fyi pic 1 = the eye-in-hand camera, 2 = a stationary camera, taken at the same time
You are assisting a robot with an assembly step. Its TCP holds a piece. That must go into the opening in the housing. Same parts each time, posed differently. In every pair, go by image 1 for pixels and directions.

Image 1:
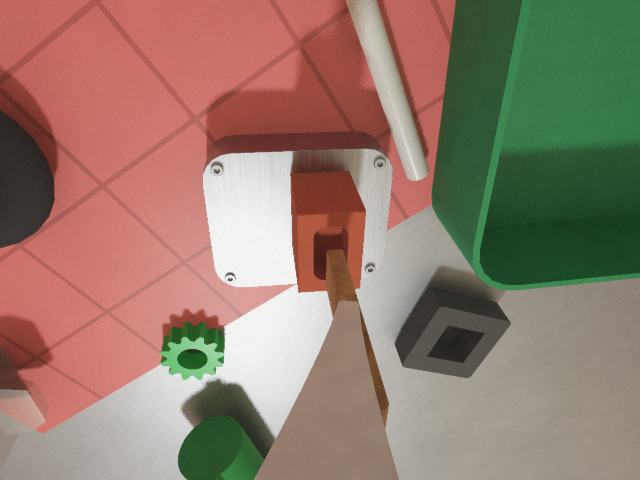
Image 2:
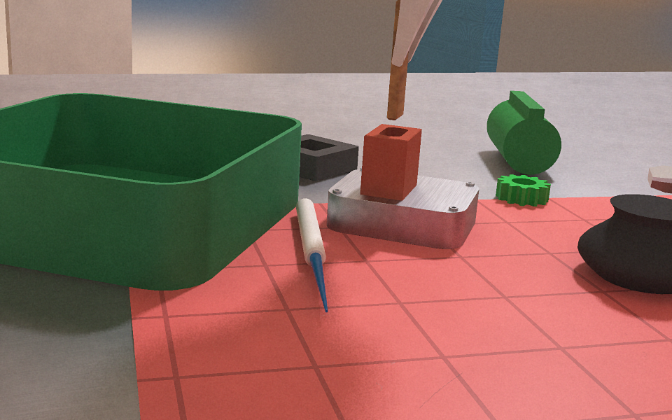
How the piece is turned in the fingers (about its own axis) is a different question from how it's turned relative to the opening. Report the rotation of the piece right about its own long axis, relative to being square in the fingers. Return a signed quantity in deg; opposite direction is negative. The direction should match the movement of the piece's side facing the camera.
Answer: 0

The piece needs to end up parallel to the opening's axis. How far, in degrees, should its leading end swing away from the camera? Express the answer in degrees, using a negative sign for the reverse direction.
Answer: 0

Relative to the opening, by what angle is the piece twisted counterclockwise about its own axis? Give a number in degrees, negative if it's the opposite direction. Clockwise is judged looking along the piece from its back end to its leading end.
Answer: 0

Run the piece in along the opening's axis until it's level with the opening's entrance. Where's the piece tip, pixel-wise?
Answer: (330, 254)

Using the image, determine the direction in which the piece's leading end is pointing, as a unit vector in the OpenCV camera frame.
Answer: [-0.12, -0.54, 0.83]

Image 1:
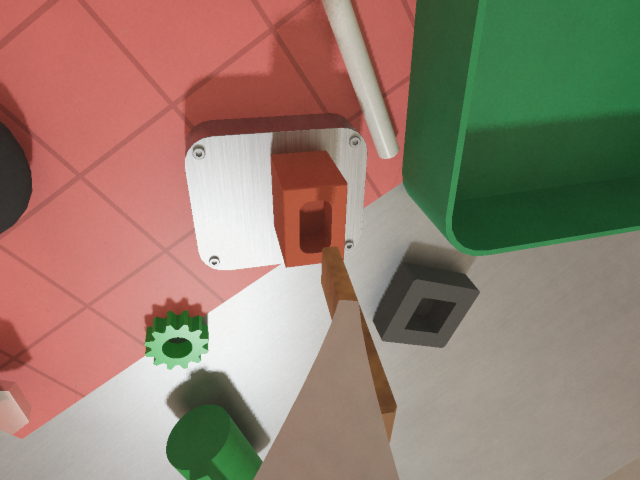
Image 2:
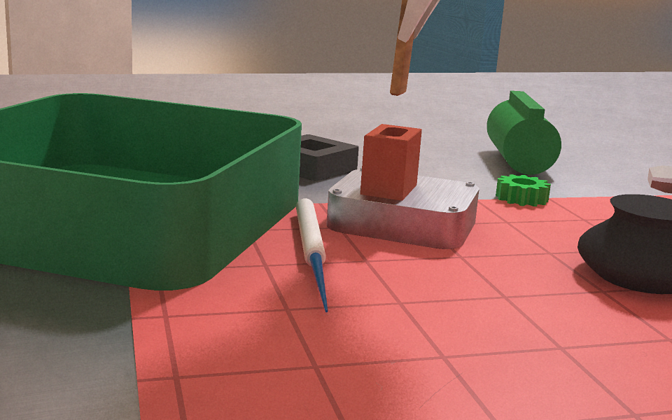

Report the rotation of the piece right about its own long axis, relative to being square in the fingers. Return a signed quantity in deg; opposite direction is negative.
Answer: 0

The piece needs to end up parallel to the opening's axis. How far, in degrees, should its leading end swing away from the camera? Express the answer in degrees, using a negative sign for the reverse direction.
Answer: 1

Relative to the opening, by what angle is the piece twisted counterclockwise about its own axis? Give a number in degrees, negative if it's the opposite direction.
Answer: 0

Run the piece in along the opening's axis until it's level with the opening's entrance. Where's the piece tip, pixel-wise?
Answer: (315, 233)

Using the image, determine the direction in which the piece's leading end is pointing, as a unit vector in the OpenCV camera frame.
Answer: [-0.18, -0.57, 0.80]

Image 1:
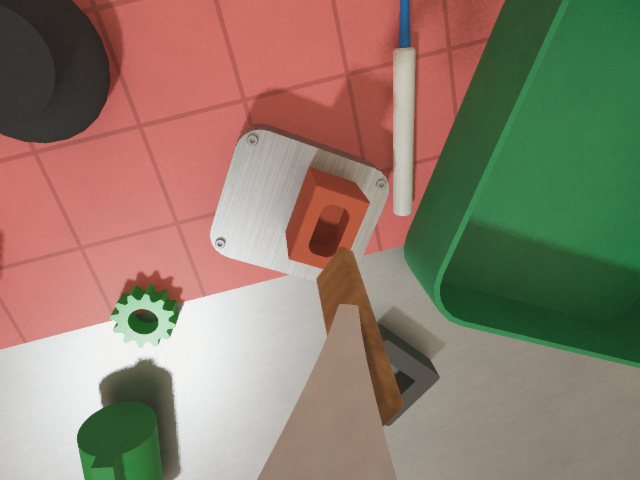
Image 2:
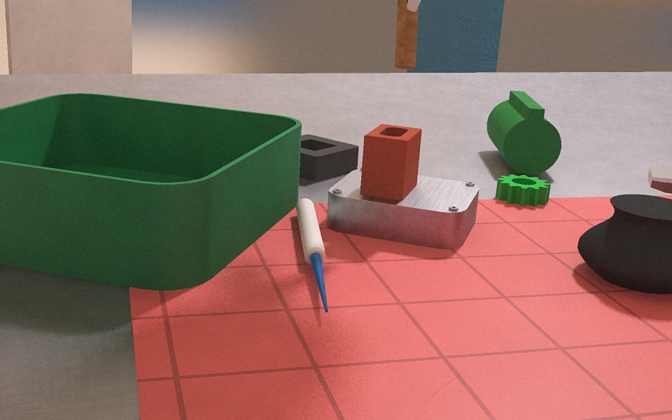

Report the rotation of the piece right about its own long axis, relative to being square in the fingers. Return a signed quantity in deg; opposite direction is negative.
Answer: 31

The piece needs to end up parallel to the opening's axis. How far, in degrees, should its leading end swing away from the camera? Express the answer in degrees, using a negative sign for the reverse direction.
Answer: 10

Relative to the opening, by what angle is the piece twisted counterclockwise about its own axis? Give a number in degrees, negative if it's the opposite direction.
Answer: -10

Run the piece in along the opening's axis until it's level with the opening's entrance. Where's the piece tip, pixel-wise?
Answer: (321, 228)

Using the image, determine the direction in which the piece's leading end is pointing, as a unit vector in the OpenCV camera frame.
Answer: [-0.12, -0.54, 0.83]

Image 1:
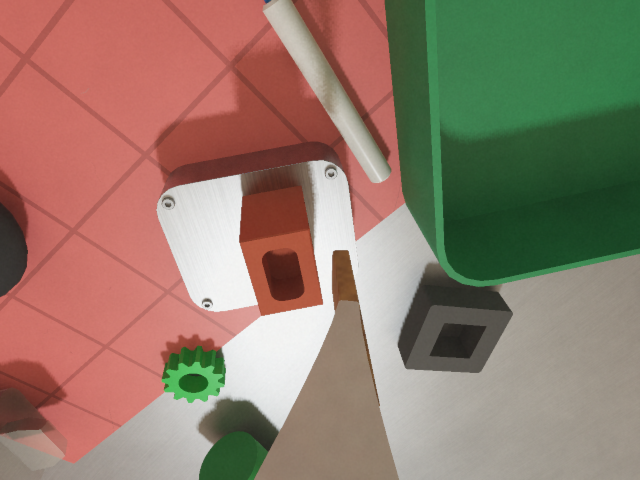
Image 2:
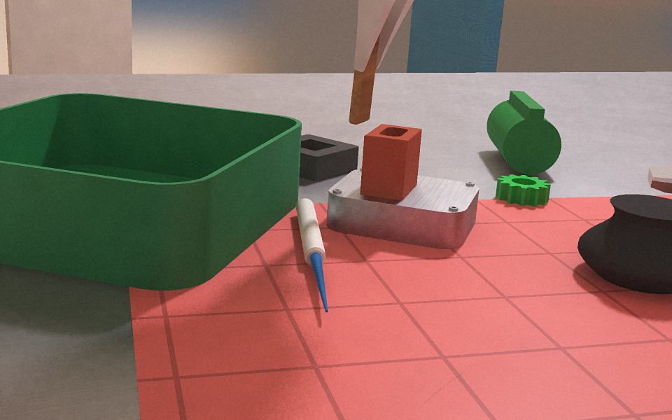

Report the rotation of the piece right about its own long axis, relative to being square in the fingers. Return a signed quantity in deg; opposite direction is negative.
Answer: 0

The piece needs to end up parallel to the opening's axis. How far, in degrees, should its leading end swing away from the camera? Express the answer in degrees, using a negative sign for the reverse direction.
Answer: -1

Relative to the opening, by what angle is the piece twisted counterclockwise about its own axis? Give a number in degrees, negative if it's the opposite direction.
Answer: -9

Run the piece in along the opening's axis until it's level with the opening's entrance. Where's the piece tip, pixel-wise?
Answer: (338, 262)

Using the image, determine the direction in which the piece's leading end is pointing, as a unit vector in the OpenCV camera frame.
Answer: [-0.06, -0.54, 0.84]

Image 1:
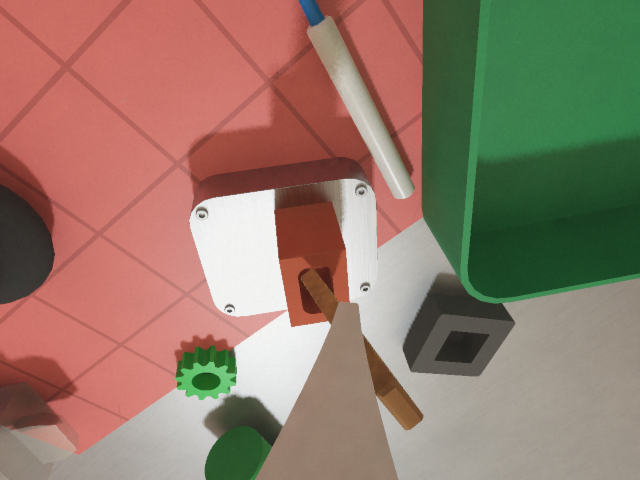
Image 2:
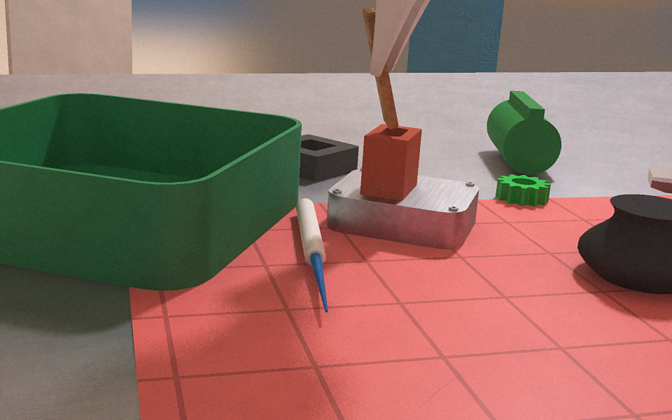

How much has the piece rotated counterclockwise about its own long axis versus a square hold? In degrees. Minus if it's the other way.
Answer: 30

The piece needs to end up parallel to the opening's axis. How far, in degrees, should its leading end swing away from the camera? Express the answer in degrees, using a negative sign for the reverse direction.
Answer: -12

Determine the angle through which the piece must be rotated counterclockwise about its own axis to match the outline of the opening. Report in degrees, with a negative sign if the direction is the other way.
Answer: -25

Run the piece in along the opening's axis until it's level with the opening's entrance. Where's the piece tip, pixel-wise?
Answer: (315, 277)

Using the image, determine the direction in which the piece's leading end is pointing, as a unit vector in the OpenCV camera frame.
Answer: [-0.31, -0.35, 0.88]
